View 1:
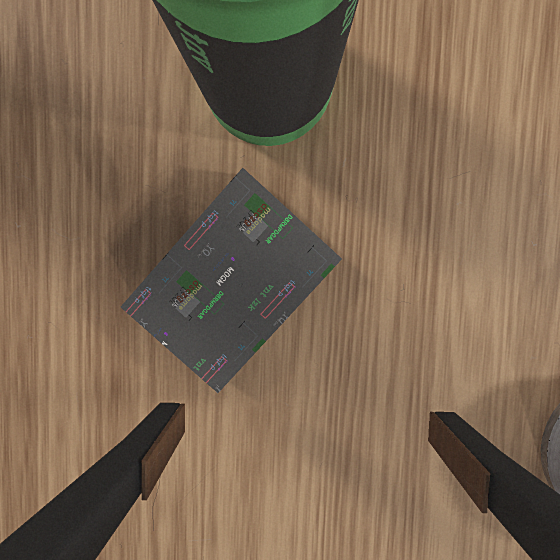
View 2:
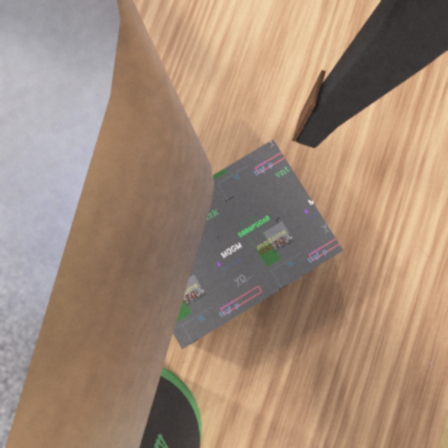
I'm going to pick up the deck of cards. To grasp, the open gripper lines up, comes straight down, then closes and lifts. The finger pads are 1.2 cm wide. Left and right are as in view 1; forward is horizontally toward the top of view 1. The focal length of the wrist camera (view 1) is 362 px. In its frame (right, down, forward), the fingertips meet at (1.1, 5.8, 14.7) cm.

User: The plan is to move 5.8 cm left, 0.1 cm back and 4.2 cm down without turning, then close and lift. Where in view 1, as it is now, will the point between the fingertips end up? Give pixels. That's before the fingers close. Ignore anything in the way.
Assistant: (191, 384)

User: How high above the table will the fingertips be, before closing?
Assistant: 1.0 cm

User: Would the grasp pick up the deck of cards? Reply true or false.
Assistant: false

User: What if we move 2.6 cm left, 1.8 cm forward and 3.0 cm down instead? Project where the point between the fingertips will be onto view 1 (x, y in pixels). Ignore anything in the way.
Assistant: (248, 357)

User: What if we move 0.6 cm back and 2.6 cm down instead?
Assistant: (303, 408)
